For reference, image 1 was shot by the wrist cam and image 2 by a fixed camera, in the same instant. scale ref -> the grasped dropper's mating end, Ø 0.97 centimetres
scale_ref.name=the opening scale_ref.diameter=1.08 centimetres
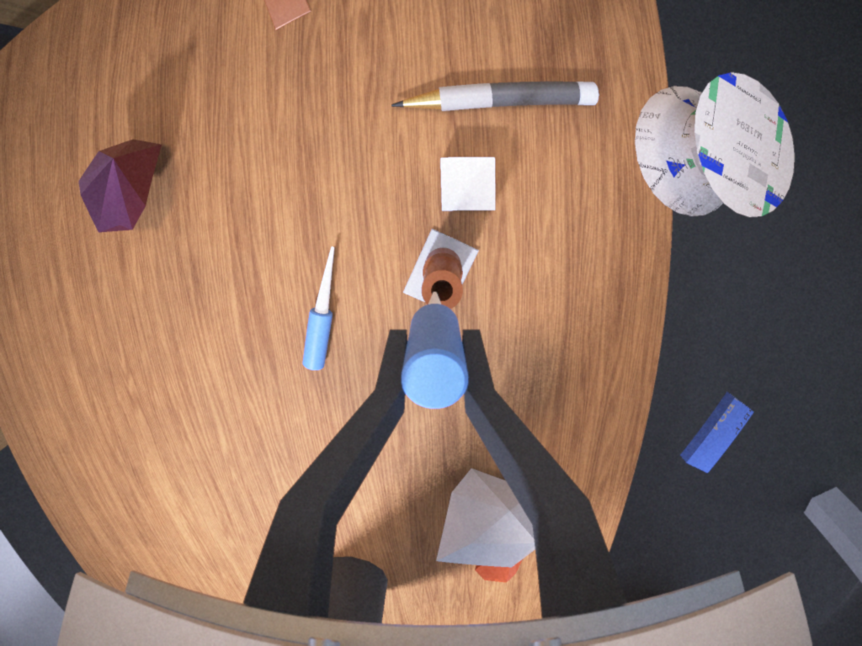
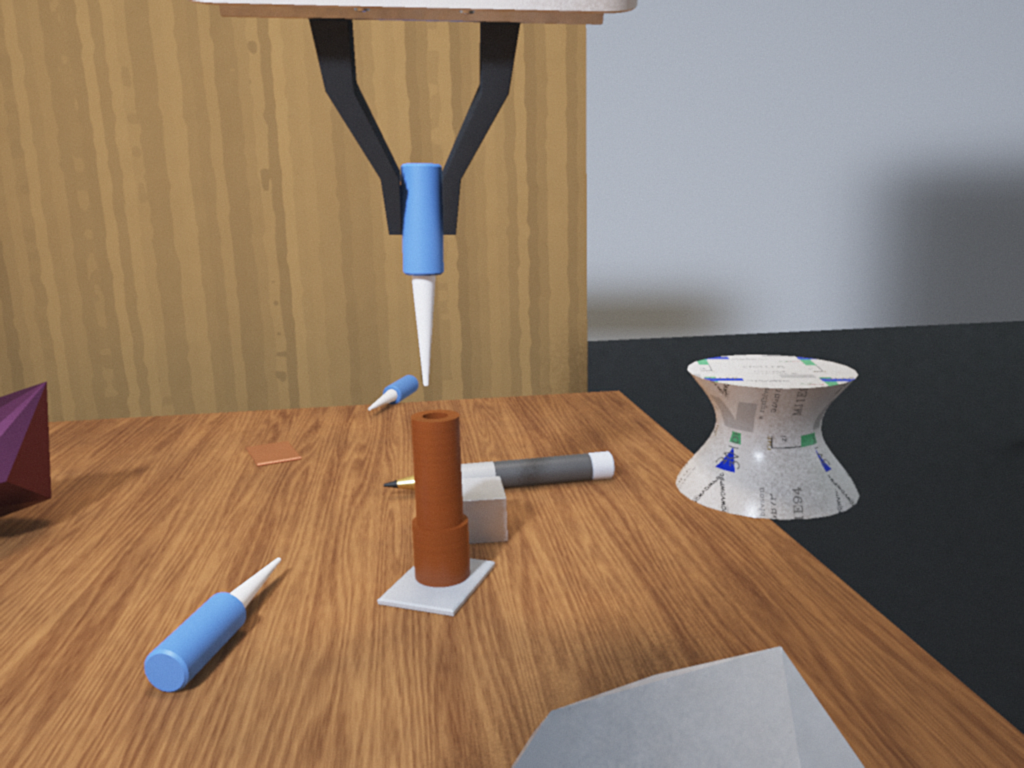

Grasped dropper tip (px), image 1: (434, 293)
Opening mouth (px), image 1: (442, 290)
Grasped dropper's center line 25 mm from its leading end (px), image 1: (434, 308)
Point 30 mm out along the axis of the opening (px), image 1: (441, 307)
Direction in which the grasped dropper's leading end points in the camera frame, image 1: [0.00, -0.30, 0.95]
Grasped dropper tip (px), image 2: (426, 384)
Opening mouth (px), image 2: (435, 415)
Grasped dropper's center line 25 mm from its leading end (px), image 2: (424, 325)
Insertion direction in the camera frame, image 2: [0.02, 0.98, 0.22]
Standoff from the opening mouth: 13.1 mm
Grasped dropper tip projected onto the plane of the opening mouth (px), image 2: (427, 415)
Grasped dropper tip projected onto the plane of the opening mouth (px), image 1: (435, 287)
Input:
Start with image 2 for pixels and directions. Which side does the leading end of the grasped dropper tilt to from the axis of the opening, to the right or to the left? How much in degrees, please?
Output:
1° left
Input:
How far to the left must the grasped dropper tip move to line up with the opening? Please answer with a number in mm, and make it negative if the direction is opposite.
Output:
-3.1
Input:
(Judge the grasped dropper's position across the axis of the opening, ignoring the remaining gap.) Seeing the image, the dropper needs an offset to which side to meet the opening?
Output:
The right
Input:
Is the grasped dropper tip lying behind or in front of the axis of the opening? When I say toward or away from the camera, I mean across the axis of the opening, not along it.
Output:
Behind
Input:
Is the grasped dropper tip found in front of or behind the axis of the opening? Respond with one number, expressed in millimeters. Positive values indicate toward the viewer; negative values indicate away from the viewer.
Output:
-1.7
